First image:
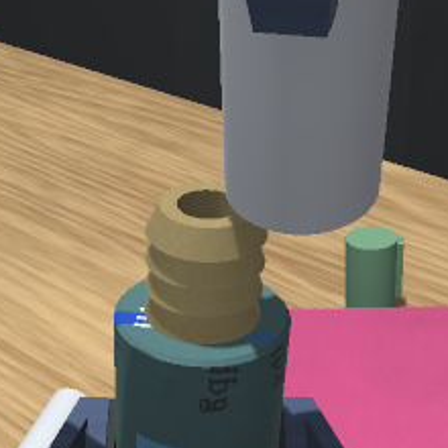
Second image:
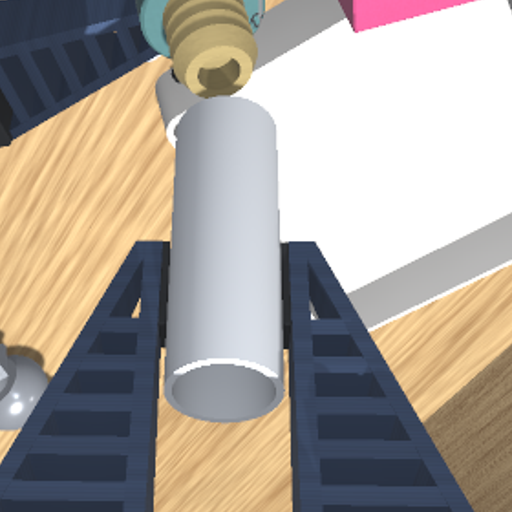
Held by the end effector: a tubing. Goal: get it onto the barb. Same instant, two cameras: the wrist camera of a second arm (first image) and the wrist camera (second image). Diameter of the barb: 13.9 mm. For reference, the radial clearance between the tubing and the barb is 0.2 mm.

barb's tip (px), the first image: (207, 204)
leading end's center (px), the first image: (301, 187)
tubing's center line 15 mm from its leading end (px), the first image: (305, 60)
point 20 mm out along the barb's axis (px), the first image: (216, 20)
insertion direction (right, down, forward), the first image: [-0.02, 0.76, 0.65]
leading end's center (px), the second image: (226, 133)
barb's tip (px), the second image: (219, 73)
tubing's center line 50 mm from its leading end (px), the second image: (223, 389)
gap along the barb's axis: 3.2 mm
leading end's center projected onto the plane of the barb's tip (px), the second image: (222, 119)
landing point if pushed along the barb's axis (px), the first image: (298, 214)
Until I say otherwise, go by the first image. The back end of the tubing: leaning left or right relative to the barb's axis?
left
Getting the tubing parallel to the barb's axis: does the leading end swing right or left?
left
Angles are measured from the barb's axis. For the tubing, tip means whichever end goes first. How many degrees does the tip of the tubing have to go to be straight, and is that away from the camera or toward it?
11°, toward the camera
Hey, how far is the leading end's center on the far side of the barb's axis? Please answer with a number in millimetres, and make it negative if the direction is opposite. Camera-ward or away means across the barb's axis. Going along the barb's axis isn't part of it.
-1.0
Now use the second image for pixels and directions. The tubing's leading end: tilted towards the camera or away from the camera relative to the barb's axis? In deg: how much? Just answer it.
away, 4°
